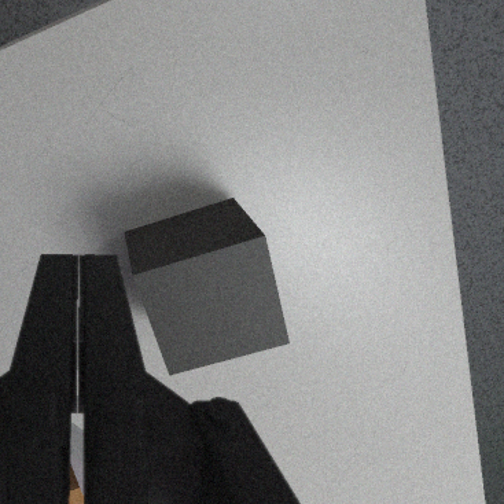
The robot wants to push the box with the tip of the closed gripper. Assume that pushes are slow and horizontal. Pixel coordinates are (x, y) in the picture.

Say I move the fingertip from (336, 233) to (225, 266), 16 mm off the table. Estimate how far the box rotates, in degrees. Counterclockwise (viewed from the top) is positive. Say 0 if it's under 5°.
0
